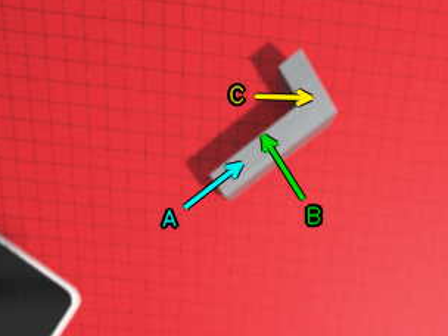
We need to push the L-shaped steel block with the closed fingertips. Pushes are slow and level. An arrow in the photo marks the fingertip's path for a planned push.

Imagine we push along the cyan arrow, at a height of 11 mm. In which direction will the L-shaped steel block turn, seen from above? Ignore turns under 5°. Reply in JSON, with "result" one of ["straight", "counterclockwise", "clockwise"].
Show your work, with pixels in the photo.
The push goes from [186, 206] to [240, 164].
In the photo, it goes mostly right.
The center of mass is at [278, 135].
The push's line passes through the center of mass.
Pushing right, through the center of mass, slides it with almost no turn.
Answer: {"result": "straight"}
